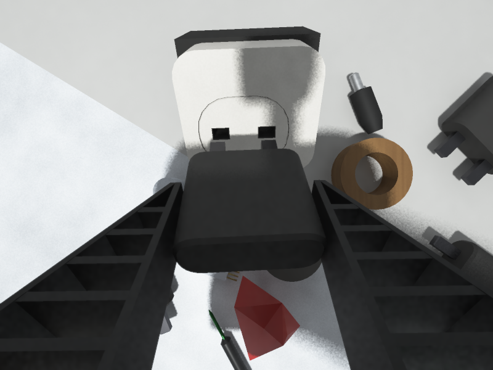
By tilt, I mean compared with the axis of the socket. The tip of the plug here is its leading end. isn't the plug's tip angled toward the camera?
yes

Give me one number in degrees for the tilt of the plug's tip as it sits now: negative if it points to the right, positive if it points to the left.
+3°

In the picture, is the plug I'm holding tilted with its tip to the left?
Yes
